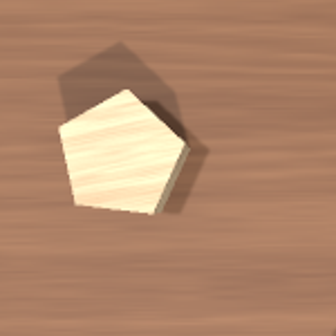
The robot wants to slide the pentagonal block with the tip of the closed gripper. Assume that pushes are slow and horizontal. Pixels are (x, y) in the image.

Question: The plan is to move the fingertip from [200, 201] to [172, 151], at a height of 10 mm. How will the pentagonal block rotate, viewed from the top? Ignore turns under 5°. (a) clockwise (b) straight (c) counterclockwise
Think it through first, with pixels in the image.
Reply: In the image, it goes mostly up.
The center of mass is at [126, 158].
The push's line passes right of the center of mass.
Pushing up, right of the center of mass, turns it counterclockwise.
Answer: c
